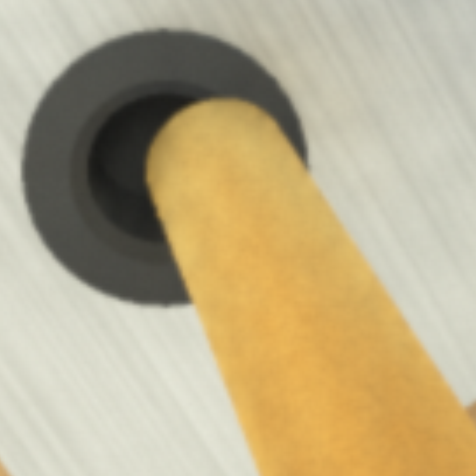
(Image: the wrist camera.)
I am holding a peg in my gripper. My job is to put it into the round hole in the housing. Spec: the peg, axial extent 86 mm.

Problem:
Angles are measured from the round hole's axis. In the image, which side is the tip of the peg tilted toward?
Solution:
Left
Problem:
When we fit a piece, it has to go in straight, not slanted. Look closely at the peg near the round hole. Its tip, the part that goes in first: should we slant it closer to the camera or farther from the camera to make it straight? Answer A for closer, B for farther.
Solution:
B
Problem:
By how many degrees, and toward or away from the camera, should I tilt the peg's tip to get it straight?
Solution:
11 degrees, away from the camera.
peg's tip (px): (217, 165)
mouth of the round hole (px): (166, 174)
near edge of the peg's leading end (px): (209, 100)
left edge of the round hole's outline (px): (87, 186)
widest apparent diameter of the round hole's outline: 159 px
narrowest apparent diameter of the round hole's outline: 151 px
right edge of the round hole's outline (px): (244, 161)
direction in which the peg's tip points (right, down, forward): [-0.21, -0.41, 0.89]
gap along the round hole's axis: 3.2 mm
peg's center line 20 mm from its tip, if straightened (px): (231, 225)
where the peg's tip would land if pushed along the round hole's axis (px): (215, 157)
